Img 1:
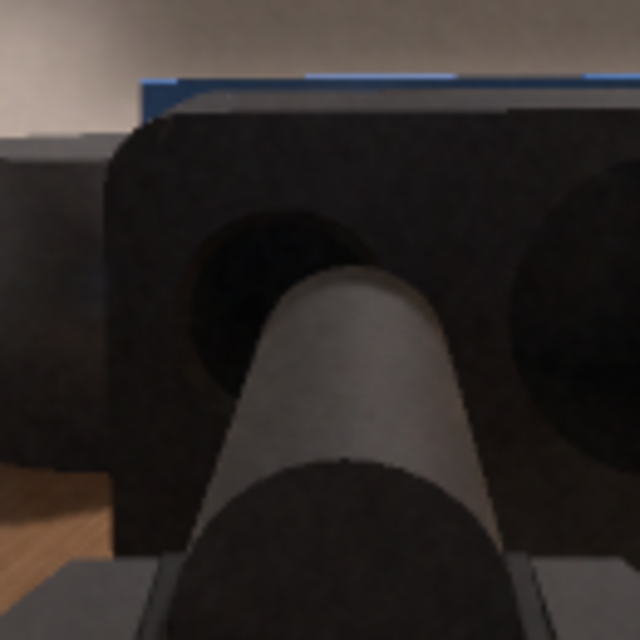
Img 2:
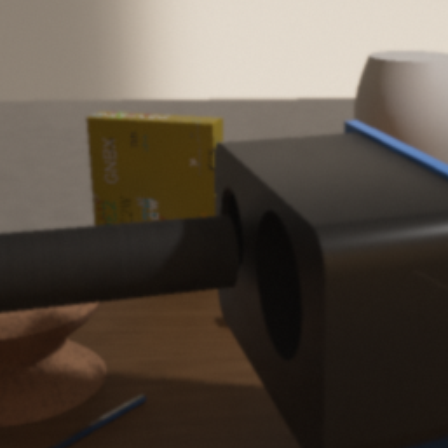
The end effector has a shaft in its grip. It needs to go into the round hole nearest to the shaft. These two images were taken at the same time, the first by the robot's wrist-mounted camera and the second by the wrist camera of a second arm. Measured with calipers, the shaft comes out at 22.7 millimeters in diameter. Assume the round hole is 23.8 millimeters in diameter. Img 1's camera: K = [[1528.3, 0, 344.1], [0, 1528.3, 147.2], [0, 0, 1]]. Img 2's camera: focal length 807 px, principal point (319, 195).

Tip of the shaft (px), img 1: (353, 359)
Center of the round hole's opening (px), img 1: (284, 321)
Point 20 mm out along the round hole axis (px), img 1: (276, 358)
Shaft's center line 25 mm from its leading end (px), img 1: (351, 408)
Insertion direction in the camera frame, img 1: [0.00, -0.09, 1.00]
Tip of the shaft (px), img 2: (229, 251)
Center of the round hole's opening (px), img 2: (231, 229)
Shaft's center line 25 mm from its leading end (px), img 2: (148, 259)
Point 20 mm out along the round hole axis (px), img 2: (169, 236)
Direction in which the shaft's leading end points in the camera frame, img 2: [0.94, -0.07, 0.34]
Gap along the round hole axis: 3.0 mm
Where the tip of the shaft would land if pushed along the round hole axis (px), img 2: (238, 250)
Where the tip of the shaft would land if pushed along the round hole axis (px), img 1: (353, 354)

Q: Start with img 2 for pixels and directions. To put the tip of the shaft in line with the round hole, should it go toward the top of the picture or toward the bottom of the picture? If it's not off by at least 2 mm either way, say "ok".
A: Up

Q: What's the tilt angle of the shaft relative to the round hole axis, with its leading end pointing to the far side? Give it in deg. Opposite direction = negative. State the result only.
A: 0

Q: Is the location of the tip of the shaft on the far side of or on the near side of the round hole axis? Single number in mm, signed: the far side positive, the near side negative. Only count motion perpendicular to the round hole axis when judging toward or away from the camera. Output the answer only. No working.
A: -6.4

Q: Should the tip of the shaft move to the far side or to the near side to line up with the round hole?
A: Far side

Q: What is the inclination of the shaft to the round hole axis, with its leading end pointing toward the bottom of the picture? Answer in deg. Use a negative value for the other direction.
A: 1
